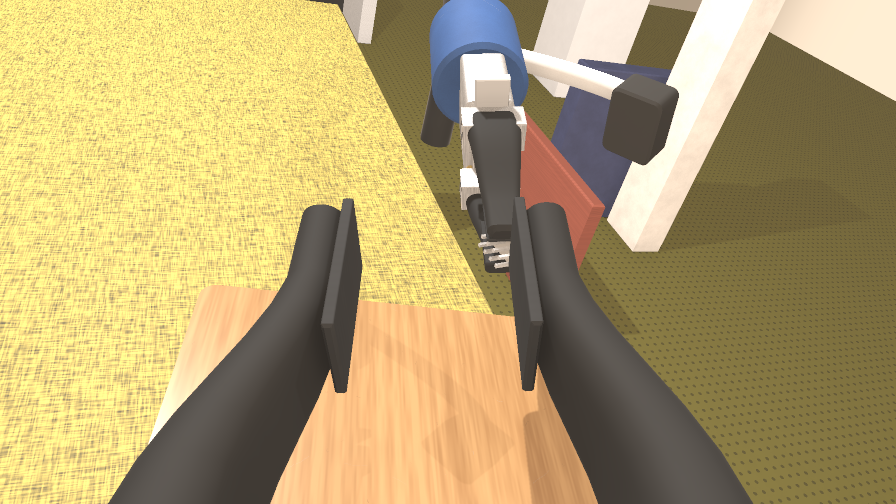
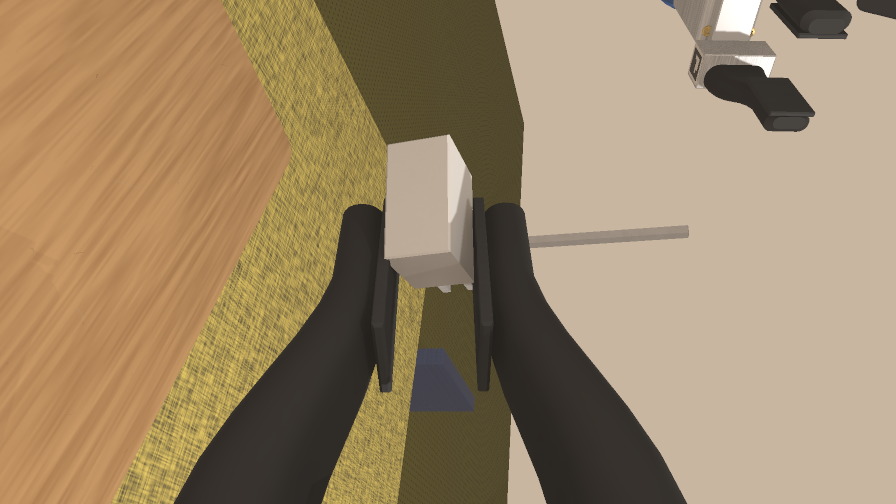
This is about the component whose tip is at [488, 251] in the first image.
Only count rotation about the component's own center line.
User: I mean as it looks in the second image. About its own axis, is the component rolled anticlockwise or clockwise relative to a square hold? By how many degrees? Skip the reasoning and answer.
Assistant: 0°

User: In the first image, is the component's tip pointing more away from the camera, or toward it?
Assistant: Toward

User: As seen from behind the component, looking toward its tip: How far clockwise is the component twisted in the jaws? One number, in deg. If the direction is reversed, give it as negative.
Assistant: 0
